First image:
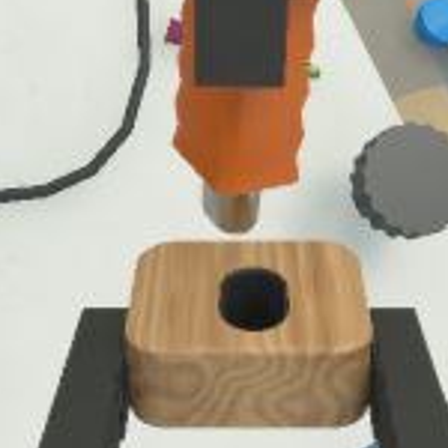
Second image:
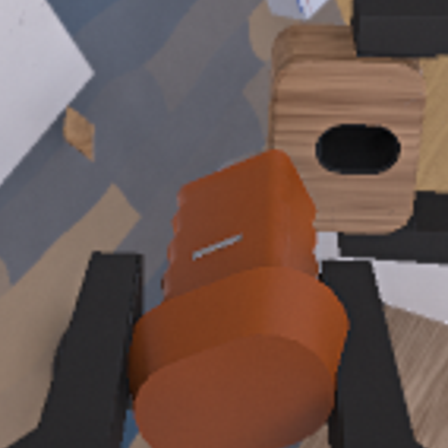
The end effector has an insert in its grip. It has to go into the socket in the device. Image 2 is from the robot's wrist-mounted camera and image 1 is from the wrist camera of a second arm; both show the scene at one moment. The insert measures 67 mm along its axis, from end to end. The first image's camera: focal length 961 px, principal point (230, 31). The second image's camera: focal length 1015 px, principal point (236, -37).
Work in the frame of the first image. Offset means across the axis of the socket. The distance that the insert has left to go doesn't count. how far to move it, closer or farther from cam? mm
closer, 22.7 mm
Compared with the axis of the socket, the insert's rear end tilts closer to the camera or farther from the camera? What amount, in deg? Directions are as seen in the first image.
Farther, 2°
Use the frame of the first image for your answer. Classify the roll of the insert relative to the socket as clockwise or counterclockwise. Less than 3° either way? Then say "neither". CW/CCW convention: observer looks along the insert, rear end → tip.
Counterclockwise
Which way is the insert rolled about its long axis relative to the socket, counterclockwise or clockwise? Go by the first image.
Counterclockwise
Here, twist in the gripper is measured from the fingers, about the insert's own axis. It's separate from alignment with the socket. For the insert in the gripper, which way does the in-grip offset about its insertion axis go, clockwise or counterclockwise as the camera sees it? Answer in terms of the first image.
counterclockwise
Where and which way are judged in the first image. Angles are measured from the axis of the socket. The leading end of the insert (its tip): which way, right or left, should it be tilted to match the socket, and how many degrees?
Right, 5°
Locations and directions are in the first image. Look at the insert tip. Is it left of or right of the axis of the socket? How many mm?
Left, 4.6 mm
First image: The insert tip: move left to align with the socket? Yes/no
No
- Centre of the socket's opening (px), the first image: (253, 297)
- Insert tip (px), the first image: (228, 217)
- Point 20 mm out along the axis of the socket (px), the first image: (253, 201)
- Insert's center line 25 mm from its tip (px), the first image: (239, 103)
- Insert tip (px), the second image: (248, 171)
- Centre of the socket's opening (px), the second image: (357, 149)
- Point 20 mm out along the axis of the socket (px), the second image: (367, 210)
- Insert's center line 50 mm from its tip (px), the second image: (238, 329)
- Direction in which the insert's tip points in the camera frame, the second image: [0.05, -0.32, 0.95]
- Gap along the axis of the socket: 1.9 mm
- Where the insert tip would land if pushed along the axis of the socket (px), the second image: (249, 165)
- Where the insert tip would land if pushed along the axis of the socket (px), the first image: (228, 225)
